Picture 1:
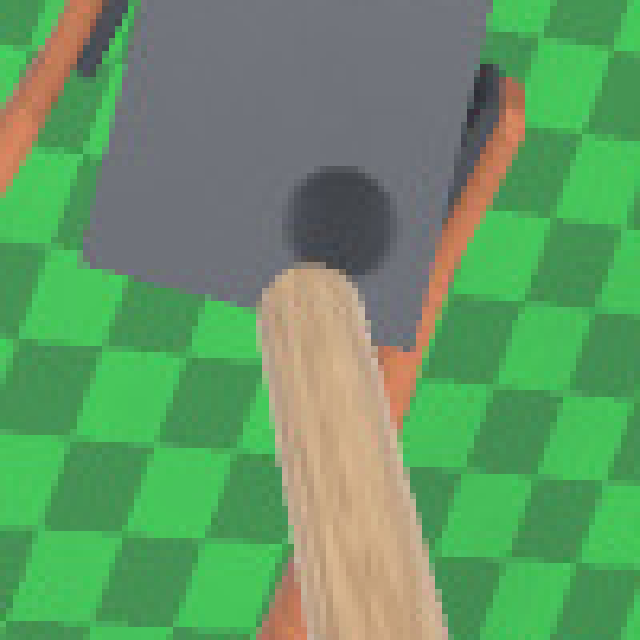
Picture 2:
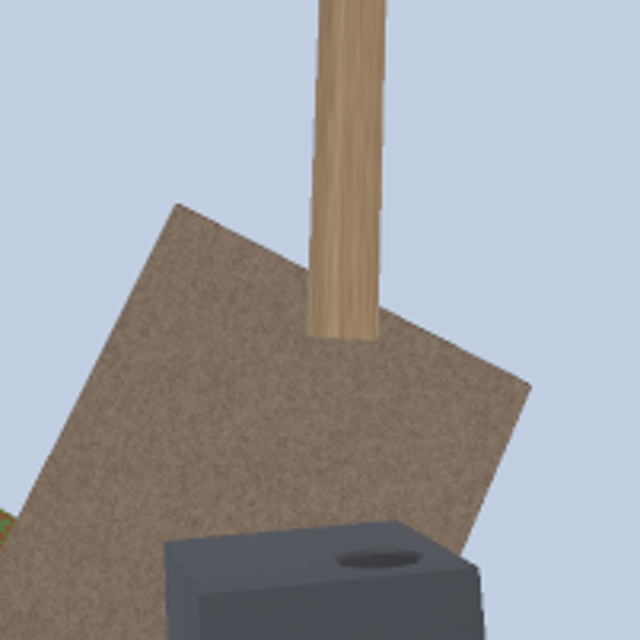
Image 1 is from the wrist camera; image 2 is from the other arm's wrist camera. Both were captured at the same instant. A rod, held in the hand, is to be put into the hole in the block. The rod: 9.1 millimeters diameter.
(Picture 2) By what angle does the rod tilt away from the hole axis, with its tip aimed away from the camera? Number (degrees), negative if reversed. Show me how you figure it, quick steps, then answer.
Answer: If it were straight, the rod would be seen about 87° from end-on
It's seen about 90° from end-on
Its back end leans 90 - 87 = 3° further from the camera, so its tip points nearer to the camera
Answer: -3
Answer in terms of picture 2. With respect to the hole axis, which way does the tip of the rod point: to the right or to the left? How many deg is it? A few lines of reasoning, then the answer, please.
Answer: Tip at (341, 338)
30 mm back along its center line: (349, 100)
If it were straight, that would be at (324, 99)
The difference has a component of 24.4 px to the right
At about 7.58 px/mm, that's 24.4 / 7.58 = 3.2 mm
Its back end leans asin(3.2 / 30) = 6° that way, so its tip points to the left
Answer: left, 6°
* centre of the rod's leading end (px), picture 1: (310, 319)
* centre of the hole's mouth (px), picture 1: (340, 225)
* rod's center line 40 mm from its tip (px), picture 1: (361, 561)
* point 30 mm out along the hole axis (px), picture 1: (335, 359)
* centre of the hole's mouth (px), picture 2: (378, 558)
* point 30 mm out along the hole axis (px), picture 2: (359, 299)
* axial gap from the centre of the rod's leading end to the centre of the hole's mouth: 25.4 mm
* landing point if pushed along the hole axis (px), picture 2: (357, 559)
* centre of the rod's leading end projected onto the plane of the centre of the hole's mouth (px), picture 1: (317, 211)
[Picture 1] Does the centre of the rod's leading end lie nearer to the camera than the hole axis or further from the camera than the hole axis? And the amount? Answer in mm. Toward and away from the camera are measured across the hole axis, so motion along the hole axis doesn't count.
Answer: nearer, 1.2 mm
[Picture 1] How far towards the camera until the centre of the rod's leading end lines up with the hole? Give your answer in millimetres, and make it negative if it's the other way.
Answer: -1.2
